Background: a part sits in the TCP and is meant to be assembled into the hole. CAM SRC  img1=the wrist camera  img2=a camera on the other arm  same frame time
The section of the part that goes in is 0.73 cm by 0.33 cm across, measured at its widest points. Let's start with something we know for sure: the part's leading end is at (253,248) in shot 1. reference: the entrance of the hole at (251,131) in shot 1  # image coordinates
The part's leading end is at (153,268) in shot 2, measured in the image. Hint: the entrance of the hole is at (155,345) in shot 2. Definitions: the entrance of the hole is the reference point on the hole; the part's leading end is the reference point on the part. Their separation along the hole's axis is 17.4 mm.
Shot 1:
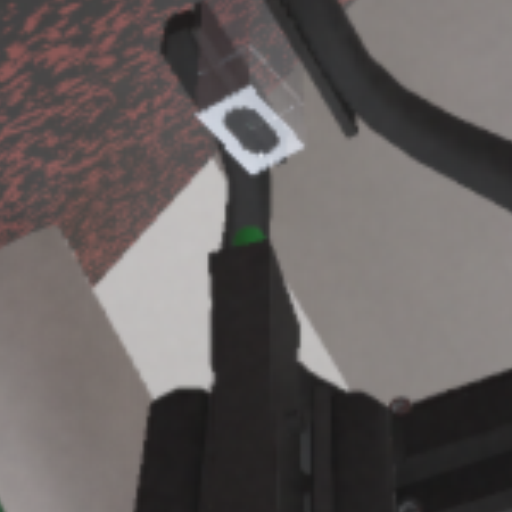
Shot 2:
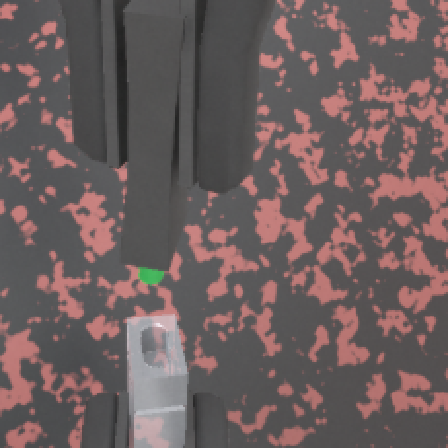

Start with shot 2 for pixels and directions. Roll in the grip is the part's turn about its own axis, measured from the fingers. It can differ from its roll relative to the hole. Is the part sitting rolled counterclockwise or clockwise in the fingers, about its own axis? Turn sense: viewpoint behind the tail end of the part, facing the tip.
counterclockwise

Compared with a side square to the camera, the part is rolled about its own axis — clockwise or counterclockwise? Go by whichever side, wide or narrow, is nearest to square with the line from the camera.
clockwise

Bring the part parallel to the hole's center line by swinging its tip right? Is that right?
yes

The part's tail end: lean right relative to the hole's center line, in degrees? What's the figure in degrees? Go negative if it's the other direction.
2

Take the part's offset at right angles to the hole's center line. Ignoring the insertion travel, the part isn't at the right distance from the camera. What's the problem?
It's too close to the camera.

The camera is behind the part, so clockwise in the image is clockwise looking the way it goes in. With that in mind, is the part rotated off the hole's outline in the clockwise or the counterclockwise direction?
It's rotated off in the clockwise direction.

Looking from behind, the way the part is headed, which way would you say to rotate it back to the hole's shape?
Counterclockwise.
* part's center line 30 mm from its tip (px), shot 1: (260,495)
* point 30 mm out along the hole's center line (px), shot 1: (250,333)
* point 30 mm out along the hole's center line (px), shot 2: (157,190)
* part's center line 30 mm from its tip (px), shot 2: (162,81)
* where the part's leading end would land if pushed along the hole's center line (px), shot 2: (153,352)
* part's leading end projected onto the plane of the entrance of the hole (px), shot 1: (253,140)

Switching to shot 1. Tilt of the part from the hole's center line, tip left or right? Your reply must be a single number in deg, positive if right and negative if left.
-1

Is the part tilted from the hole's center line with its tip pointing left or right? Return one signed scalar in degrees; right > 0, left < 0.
-1

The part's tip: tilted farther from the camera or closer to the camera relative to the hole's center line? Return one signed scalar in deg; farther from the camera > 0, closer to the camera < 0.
2

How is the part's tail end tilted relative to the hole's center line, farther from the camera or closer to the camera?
closer
